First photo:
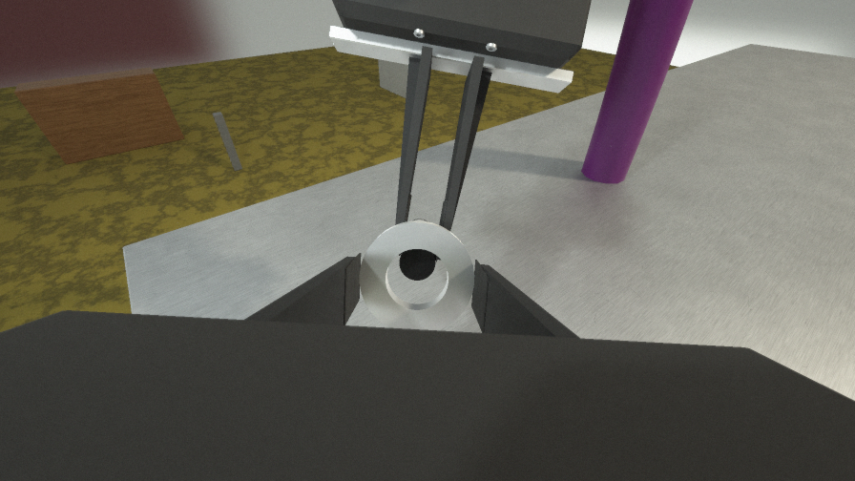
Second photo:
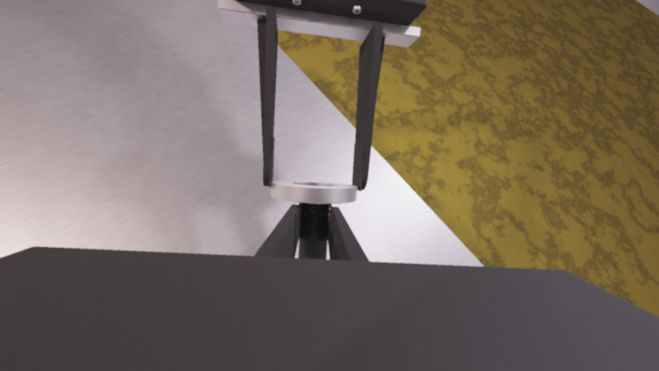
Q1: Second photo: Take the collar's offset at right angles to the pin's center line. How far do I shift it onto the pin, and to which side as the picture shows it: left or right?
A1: 1.0 mm to the right

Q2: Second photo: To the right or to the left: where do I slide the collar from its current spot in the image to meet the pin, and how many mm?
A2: To the right, 1.0 mm

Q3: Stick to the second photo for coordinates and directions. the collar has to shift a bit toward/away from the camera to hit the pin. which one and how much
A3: toward, 5.8 mm

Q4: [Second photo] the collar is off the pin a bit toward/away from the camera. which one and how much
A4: away, 5.8 mm

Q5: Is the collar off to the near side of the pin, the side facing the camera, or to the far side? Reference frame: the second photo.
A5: far
